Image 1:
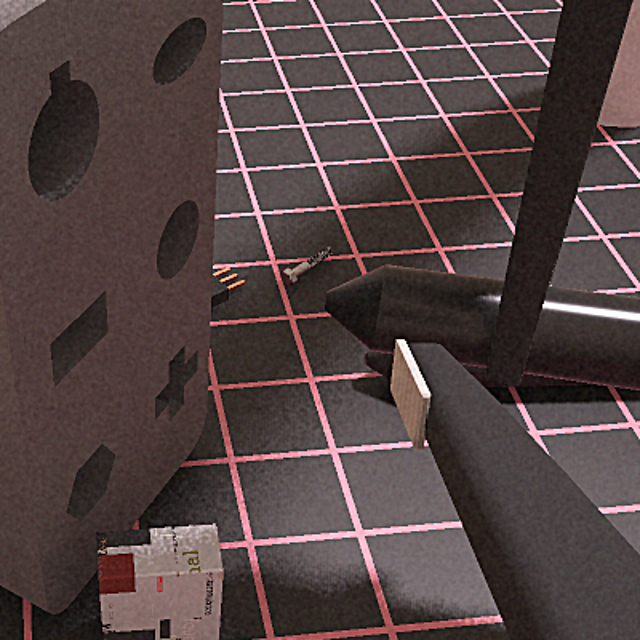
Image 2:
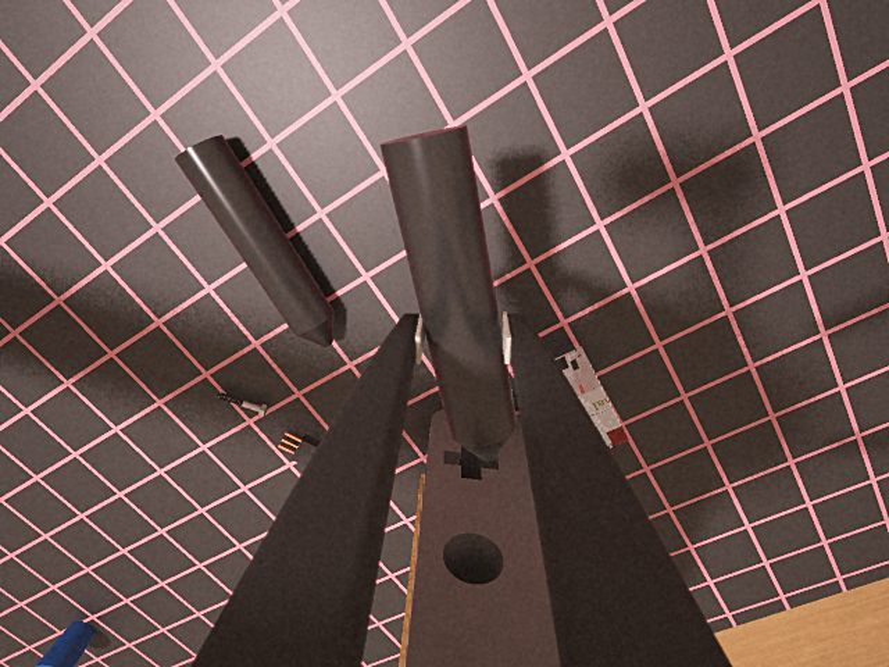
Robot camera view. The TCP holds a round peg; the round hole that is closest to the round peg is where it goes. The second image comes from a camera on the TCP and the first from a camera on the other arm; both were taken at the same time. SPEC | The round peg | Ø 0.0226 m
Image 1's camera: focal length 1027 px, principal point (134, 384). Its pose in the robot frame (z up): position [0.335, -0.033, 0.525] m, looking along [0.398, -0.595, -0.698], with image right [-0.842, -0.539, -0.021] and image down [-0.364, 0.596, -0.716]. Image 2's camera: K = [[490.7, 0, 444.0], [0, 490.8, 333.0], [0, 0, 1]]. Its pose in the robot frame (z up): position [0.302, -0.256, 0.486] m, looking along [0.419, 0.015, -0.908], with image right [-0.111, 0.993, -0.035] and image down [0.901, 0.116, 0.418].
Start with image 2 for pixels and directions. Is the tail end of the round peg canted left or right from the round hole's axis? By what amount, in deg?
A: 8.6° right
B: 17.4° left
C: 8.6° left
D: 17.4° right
B
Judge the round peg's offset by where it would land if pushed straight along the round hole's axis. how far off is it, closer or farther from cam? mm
farther, 3 mm
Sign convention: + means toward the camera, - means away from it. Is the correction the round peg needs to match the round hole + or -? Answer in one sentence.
The correction is +.
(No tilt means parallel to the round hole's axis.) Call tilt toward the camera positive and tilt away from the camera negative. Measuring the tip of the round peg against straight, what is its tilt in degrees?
-3.7°
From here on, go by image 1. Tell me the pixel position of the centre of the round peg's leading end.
(326, 300)
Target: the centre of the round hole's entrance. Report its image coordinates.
(178, 240)
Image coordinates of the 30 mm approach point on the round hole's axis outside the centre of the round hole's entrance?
(275, 275)
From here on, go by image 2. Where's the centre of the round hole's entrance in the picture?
(473, 557)
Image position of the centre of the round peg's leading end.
(489, 456)
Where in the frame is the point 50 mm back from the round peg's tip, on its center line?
(462, 325)
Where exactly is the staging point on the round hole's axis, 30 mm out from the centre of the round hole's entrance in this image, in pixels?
(484, 496)
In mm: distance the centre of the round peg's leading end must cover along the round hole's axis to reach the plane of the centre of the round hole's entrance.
45 mm
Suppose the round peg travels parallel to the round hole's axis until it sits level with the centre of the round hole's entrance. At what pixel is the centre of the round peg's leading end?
(471, 550)
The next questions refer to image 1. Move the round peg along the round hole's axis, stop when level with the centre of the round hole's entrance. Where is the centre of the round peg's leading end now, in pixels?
(179, 247)
